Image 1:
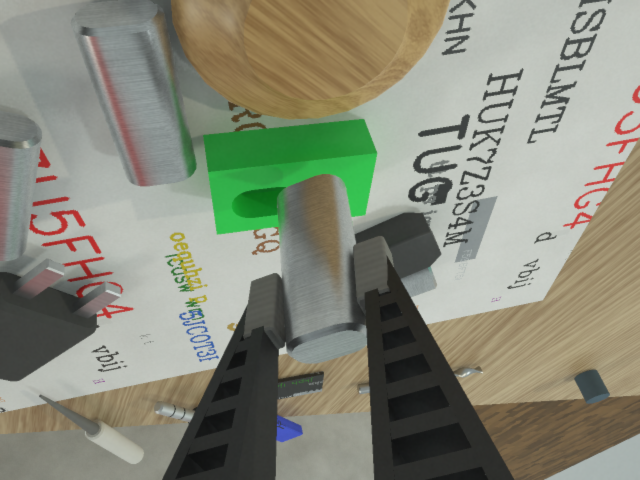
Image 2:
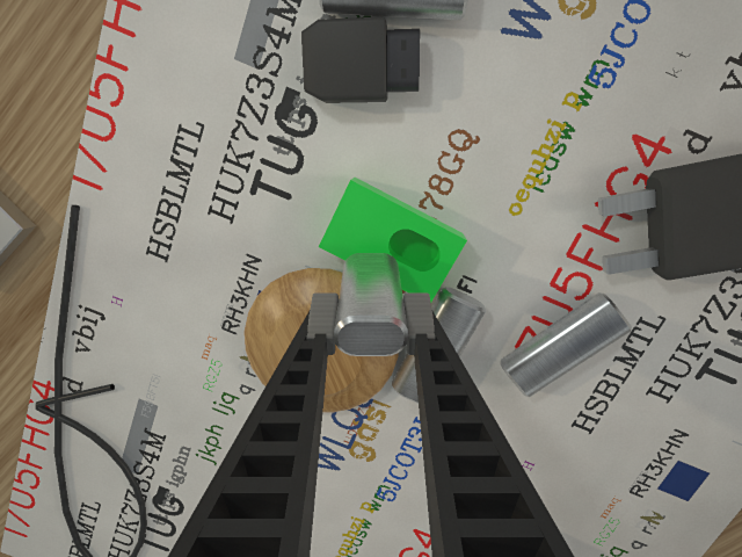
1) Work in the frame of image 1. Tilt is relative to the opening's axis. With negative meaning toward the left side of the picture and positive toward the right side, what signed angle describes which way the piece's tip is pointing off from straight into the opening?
+6°
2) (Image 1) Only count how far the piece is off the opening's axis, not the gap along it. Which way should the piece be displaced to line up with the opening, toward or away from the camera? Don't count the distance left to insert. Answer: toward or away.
away
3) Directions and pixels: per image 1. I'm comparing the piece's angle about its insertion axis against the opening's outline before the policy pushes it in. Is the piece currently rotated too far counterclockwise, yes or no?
Yes.
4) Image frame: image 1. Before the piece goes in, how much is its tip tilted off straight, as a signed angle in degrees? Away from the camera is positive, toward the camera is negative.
+5°
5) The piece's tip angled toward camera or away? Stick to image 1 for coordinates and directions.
away
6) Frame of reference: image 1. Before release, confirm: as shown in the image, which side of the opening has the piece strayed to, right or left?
Right
